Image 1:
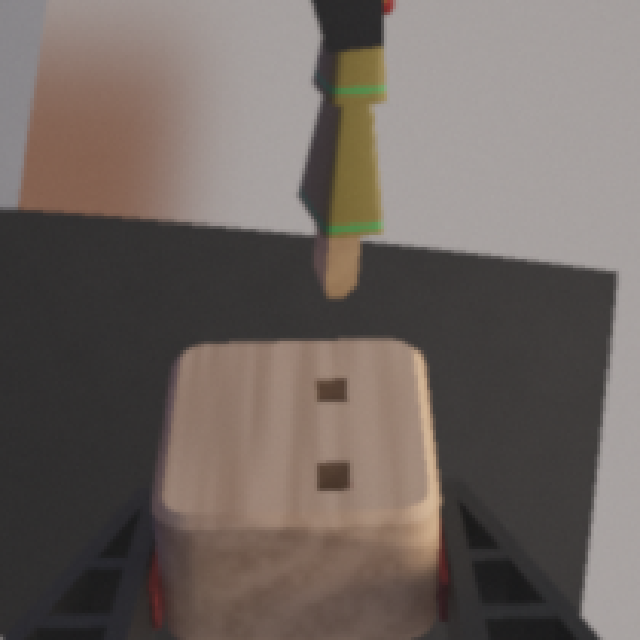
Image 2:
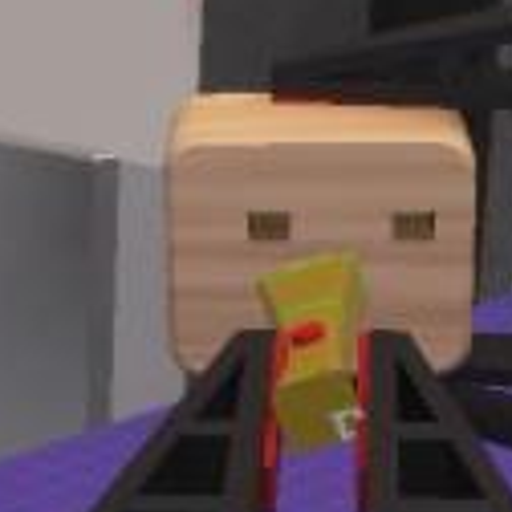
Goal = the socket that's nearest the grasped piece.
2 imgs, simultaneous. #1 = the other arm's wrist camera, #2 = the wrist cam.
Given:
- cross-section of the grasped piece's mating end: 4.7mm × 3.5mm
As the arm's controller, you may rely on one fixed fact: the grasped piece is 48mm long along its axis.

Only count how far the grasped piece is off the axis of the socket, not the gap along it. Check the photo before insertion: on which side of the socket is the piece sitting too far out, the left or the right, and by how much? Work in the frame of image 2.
The right, 4.9 mm
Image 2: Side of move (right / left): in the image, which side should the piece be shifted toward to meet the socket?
Left
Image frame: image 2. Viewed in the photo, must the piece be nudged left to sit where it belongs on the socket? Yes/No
Yes
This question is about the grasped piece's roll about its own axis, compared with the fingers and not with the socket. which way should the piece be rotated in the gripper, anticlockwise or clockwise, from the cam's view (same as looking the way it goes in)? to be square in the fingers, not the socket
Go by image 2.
clockwise
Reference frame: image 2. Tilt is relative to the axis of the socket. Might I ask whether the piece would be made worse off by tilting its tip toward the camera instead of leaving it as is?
No
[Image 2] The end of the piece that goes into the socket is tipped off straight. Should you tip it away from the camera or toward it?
toward
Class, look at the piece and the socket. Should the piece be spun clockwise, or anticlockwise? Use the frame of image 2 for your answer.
clockwise
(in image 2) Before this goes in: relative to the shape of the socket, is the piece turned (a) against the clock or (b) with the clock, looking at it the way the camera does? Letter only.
a
